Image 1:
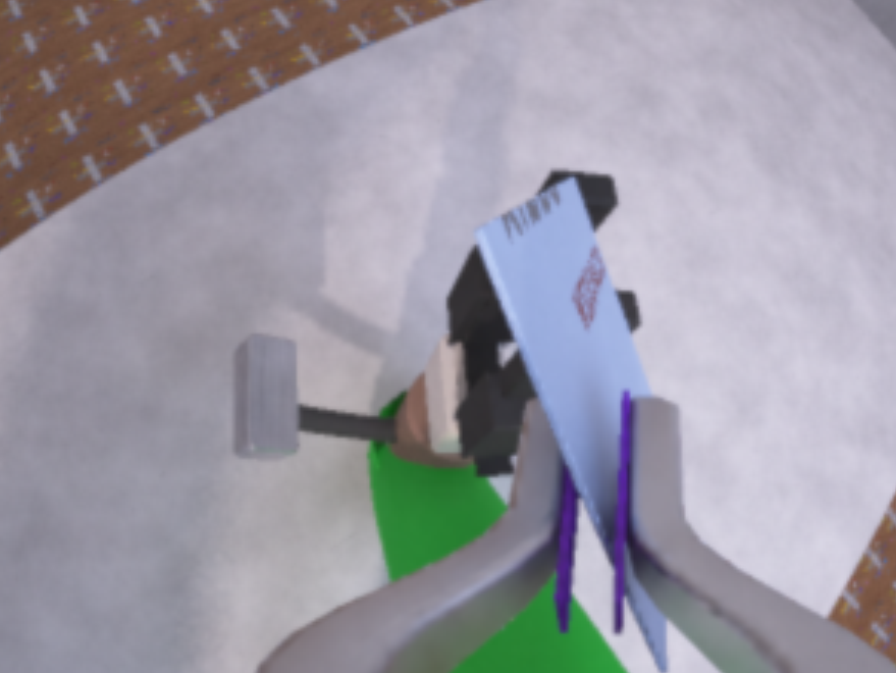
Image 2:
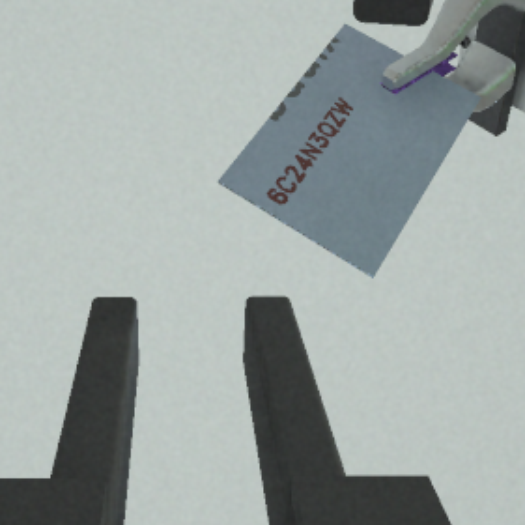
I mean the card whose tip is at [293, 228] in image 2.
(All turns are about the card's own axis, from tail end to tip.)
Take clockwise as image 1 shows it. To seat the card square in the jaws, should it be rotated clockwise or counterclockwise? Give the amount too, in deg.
20 degrees clockwise
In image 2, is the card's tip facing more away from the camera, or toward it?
Toward
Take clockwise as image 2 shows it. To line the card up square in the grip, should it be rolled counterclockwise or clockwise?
Counterclockwise
